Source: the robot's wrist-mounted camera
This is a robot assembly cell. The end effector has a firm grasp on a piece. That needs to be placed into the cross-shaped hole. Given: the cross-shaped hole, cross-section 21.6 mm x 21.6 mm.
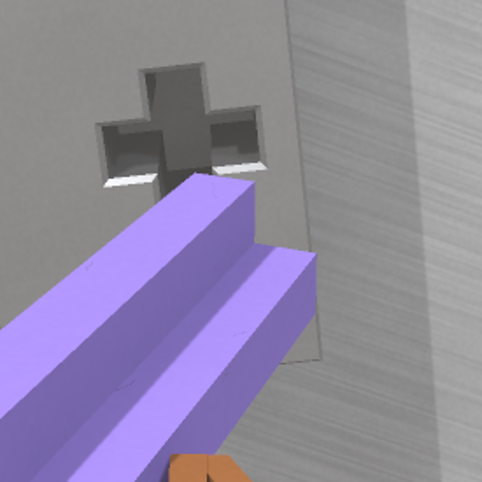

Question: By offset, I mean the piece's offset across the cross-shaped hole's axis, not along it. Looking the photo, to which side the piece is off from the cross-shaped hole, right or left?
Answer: Right

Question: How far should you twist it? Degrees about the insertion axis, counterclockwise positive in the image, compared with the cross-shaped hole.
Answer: +7

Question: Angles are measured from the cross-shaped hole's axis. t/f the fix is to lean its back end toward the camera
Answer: true

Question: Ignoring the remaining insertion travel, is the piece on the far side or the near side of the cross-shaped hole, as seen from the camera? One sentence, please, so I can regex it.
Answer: It is on the far side.

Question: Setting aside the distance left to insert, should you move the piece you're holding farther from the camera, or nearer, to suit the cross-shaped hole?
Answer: Nearer

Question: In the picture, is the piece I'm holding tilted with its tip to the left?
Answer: No

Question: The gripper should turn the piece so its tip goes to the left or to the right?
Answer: So the tip goes to the left.

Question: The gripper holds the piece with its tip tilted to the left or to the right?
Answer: The tip is tilted to the right.
